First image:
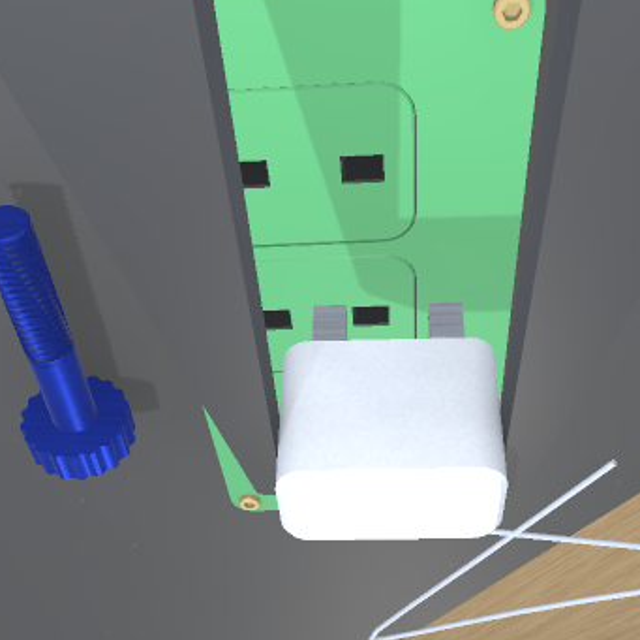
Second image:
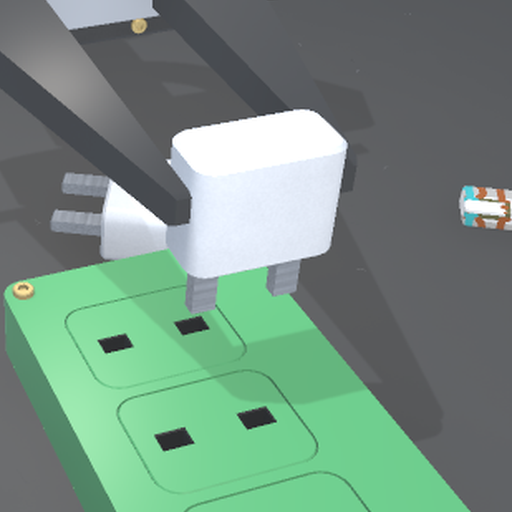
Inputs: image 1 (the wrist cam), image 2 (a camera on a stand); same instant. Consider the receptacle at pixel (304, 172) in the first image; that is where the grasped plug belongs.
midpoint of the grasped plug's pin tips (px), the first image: (387, 310)
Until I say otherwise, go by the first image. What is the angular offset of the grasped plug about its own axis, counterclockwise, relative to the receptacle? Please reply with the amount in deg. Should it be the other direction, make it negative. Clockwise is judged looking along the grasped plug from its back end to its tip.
-1
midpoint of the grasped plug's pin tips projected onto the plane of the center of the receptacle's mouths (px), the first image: (386, 239)
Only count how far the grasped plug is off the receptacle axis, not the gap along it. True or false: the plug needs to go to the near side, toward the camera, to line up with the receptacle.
True
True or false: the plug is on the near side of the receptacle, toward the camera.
False
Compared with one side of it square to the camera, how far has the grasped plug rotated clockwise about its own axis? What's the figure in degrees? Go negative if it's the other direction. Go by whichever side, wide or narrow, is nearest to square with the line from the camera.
0
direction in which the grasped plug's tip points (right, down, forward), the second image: [0.02, 0.80, 0.59]
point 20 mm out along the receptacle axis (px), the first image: (300, 242)
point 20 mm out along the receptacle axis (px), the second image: (157, 275)
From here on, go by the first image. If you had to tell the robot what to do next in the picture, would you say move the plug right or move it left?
I'd say move it left.
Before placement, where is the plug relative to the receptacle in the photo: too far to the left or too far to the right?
It's too far to the right.
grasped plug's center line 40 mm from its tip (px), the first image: (390, 477)
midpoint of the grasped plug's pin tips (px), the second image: (240, 299)
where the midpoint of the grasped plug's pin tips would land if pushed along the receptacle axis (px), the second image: (233, 360)
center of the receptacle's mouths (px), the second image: (154, 334)
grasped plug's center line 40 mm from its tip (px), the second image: (256, 163)
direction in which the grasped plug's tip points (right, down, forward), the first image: [0.01, -0.85, 0.53]
